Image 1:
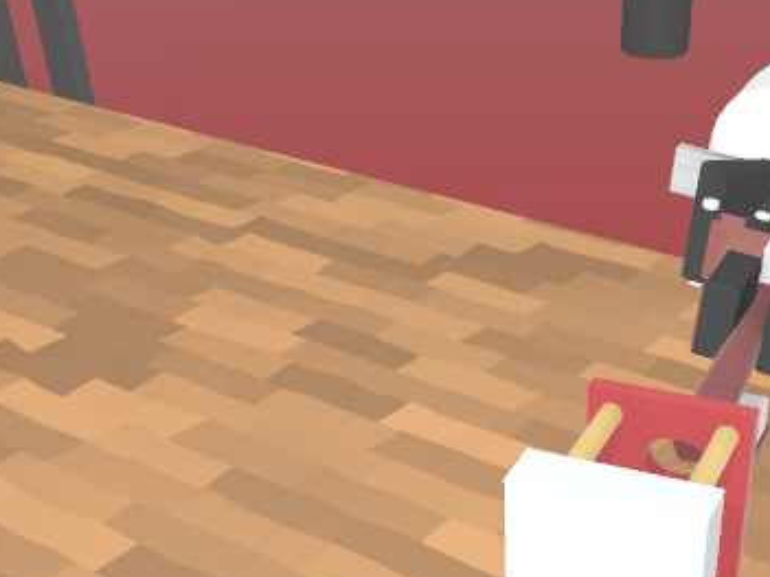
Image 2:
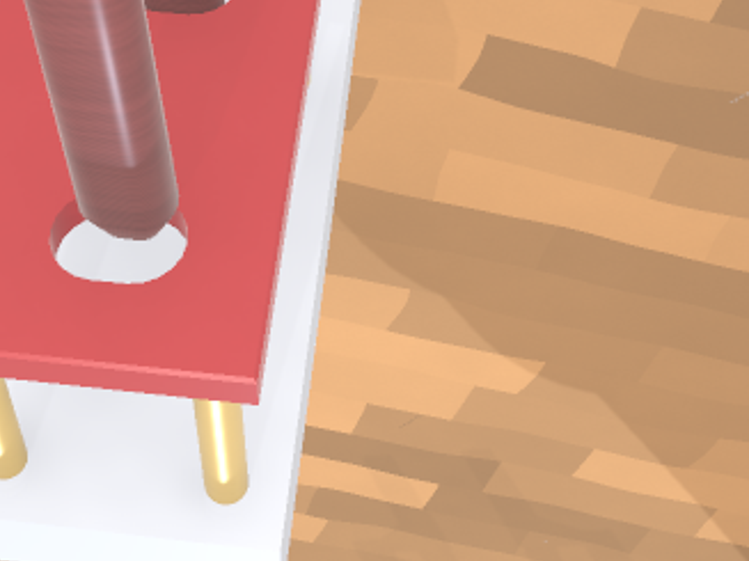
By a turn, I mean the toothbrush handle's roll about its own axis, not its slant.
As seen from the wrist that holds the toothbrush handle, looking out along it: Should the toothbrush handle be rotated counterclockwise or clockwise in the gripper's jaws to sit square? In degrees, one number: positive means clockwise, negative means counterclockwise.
-9
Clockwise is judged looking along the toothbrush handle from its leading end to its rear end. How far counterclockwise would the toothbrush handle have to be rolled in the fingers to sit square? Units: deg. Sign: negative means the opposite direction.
-9
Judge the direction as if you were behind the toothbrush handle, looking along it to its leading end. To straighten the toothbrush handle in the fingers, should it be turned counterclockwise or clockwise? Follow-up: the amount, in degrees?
Counterclockwise, 9°
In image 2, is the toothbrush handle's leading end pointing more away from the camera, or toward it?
Away
